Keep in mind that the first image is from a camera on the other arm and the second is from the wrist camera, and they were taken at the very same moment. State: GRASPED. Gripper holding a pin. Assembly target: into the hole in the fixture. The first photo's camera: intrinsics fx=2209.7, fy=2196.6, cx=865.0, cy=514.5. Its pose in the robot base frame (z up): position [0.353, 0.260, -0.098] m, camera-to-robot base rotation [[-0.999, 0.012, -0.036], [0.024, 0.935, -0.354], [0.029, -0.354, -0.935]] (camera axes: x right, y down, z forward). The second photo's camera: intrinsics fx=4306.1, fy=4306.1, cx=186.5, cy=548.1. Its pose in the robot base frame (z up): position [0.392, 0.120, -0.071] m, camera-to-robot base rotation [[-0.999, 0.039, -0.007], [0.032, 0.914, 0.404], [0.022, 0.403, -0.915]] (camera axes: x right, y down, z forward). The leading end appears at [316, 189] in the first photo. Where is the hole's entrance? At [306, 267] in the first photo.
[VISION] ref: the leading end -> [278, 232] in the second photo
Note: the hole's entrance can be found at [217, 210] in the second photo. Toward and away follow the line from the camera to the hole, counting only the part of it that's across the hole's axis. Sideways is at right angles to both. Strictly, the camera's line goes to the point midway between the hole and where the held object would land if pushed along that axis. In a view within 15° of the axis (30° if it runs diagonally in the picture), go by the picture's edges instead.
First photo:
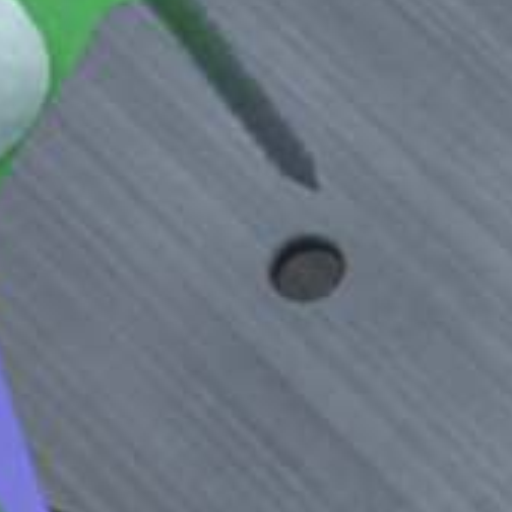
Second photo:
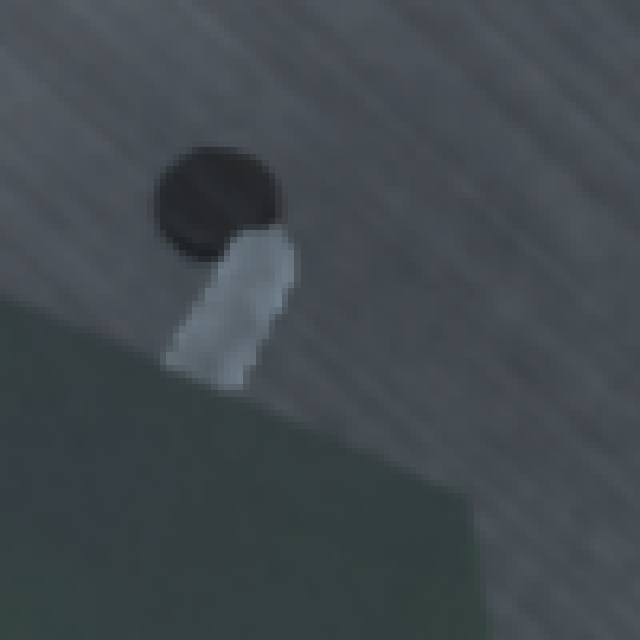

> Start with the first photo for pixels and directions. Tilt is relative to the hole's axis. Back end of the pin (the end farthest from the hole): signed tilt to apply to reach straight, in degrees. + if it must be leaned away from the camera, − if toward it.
-7°
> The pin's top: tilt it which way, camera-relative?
Toward the camera.
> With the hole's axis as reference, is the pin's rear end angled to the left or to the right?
Left
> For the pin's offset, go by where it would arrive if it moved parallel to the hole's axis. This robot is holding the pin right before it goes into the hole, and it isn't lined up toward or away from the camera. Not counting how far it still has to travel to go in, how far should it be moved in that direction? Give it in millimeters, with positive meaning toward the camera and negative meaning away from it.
+0.8 mm
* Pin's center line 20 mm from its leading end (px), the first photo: [191, 26]
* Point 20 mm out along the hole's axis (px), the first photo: [243, 130]
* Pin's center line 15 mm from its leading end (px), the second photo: [215, 348]
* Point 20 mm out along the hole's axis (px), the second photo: [231, 379]
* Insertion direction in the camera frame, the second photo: [-0.02, -0.40, 0.91]
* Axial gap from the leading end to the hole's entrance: 8.5 mm
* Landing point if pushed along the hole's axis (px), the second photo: [270, 166]
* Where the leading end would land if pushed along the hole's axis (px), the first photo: [339, 244]
